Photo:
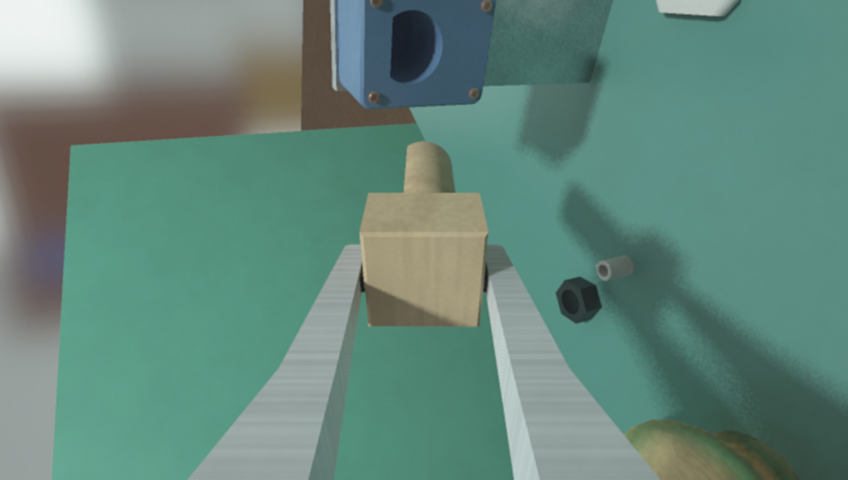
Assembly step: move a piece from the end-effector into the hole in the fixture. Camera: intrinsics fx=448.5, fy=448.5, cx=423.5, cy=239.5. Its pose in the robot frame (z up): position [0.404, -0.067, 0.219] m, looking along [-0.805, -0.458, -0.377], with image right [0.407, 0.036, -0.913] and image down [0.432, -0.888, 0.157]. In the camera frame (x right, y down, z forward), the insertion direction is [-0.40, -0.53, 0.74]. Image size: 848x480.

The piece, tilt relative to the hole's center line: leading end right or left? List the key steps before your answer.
Leading end at [424, 168]
50 mm back along its center line: [424, 226]
If it were straight, that would be at [478, 225]
The difference has a component of 51.1 px left
At about 2.56 px/mm, that's 51.1 / 2.56 = 20.0 mm
Its tail end leans asin(20.0 / 50) = 24° that way, so its leading end points right
=> Right
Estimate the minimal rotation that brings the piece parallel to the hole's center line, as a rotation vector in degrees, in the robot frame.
[3, 24, 0]
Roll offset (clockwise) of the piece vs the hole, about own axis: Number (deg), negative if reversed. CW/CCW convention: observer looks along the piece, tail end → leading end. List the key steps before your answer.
Across its leading end, its midline runs from [401, 168] to [446, 168]
Matched to the hole, that would run from [401, 166] to [445, 170]
So it's rolled about 5° counterclockwise
=> -5
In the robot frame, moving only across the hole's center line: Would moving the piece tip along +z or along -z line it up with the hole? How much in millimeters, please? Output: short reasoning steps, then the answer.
Move right ≈ -1.3 mm, along [0.01, 0.09, -1.00]
Move toward the bottom of the picture ≈ -48.8 mm, along [-0.12, -0.99, -0.09]
z: -1.3 × -1.0 + -48.8 × -0.09 = 5.7 mm
=> 5.7 mm +z
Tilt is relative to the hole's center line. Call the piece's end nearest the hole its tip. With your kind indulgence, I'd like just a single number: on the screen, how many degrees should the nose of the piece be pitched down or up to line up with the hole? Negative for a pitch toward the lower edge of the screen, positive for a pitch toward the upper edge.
+2°
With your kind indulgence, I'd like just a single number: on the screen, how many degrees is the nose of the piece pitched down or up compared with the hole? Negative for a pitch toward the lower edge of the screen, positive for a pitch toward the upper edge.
-2°
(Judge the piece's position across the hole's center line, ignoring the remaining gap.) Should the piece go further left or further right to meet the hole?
left
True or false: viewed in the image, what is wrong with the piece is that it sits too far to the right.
True
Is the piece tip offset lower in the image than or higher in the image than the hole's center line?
Lower
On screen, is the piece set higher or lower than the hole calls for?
lower
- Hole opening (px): [411, 48]
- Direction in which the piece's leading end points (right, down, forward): [0.00, -0.55, 0.84]
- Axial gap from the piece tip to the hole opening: 10.0 mm
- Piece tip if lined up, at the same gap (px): [421, 54]
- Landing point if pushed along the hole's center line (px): [415, 159]
